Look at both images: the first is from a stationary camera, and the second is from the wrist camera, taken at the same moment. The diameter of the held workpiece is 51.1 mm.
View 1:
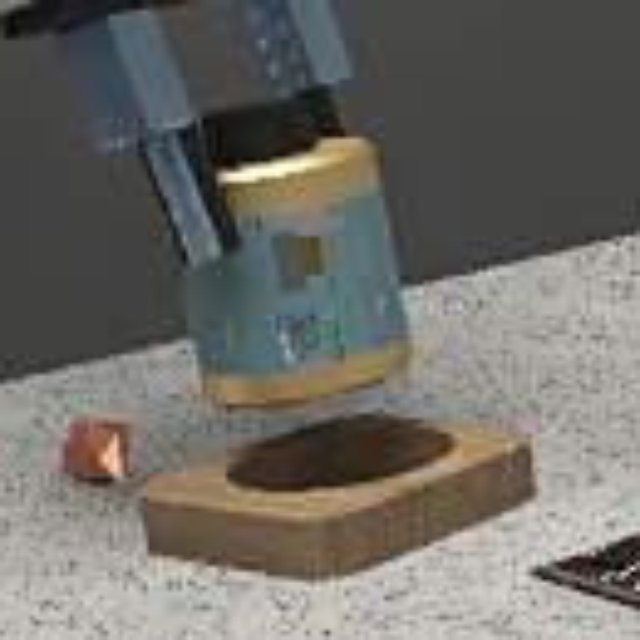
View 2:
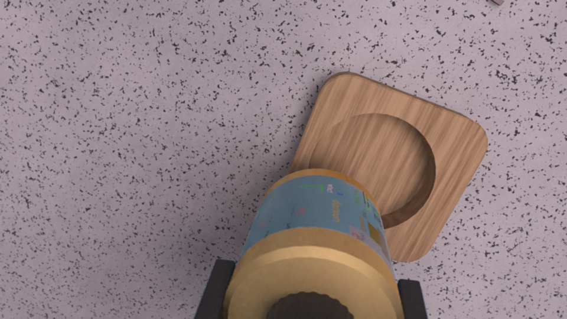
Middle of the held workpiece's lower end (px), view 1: (311, 382)
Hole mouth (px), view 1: (342, 457)
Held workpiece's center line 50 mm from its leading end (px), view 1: (270, 184)
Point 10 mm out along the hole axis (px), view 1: (335, 417)
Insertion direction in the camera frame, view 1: [0.09, 0.96, 0.25]
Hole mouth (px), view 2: (370, 174)
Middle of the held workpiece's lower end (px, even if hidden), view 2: (318, 223)
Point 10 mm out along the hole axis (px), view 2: (372, 183)
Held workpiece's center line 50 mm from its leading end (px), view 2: (311, 310)
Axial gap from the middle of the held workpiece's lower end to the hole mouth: 13.1 mm
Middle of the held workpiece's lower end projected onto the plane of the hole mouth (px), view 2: (319, 209)
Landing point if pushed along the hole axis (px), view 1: (319, 433)
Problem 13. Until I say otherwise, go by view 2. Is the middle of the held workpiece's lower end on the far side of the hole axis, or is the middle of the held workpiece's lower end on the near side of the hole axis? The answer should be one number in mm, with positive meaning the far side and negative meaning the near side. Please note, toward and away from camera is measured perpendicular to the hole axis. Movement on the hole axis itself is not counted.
15.1
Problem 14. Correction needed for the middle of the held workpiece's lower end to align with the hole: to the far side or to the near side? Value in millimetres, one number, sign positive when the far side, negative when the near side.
-15.1
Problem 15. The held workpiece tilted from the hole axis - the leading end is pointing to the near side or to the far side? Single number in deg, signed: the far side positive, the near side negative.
-2.9
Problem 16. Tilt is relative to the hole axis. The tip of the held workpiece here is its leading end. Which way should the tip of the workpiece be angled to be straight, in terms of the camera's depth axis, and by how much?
Away from the camera, 2.9°
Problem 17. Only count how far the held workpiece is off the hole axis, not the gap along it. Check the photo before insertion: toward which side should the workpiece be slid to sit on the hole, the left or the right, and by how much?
The right, 23.3 mm
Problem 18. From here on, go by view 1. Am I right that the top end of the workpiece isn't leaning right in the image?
Yes
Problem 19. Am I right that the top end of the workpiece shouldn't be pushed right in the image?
No
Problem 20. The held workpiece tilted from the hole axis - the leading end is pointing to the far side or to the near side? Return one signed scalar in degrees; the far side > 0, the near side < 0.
-1.3
